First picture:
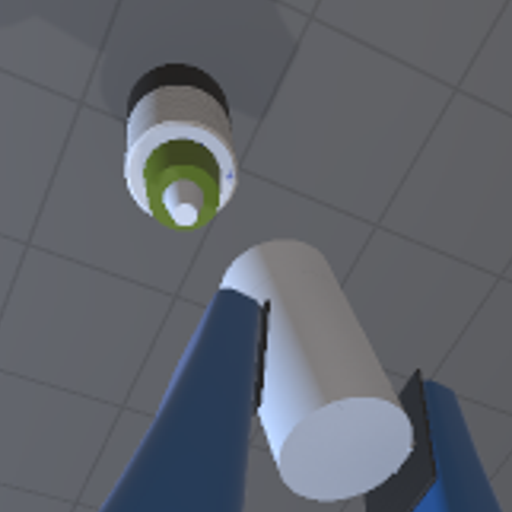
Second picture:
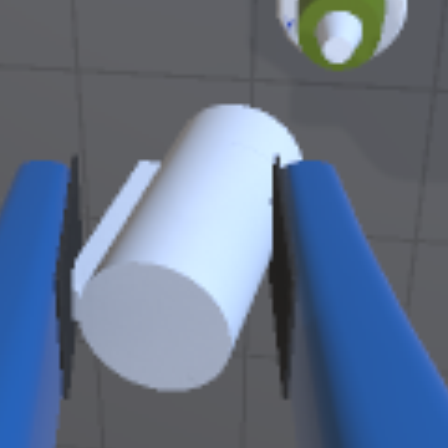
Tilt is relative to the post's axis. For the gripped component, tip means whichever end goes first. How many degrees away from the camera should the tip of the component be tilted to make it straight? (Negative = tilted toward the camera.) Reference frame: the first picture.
4°
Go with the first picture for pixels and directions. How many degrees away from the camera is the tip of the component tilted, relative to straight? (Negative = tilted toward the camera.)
-4°
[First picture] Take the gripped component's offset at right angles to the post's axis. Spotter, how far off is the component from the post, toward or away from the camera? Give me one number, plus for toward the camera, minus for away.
-1 mm
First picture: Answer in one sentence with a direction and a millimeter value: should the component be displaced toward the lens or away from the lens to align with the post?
It should be displaced 1 mm toward the lens.
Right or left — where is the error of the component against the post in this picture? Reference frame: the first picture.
Right
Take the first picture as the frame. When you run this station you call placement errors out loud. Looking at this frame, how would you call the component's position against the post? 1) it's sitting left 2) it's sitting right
2
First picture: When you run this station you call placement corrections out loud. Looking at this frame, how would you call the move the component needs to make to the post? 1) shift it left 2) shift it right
1
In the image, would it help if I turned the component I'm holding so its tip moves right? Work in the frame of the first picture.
Yes
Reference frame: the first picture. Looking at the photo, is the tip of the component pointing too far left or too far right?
It's pointing too far left.
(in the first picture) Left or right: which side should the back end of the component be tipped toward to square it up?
Left
